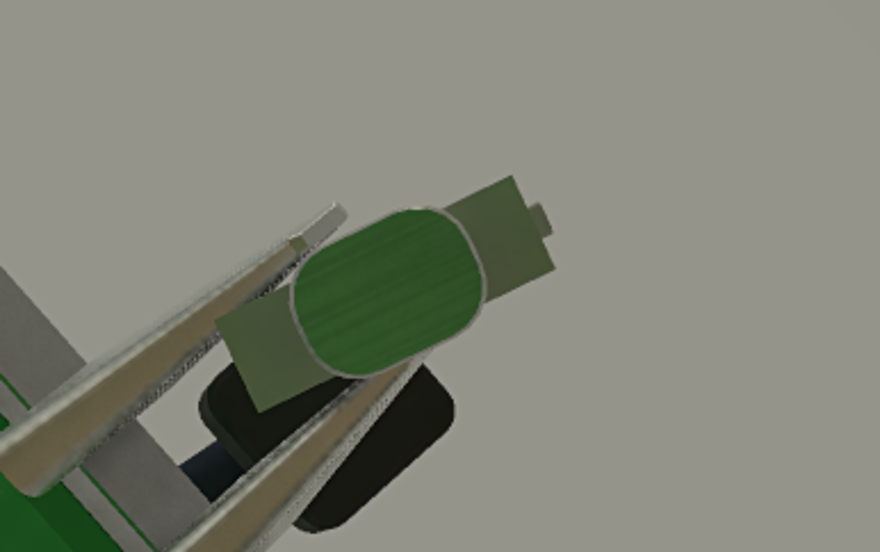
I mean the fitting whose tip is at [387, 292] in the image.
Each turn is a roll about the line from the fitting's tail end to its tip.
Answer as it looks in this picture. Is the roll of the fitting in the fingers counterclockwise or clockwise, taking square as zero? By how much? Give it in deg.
clockwise, 16°

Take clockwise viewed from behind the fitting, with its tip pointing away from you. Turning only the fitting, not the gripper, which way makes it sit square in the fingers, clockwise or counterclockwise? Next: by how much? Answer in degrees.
clockwise, 16°

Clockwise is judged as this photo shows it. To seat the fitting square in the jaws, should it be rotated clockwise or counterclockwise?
counterclockwise

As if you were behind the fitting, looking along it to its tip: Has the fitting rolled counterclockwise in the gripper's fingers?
yes
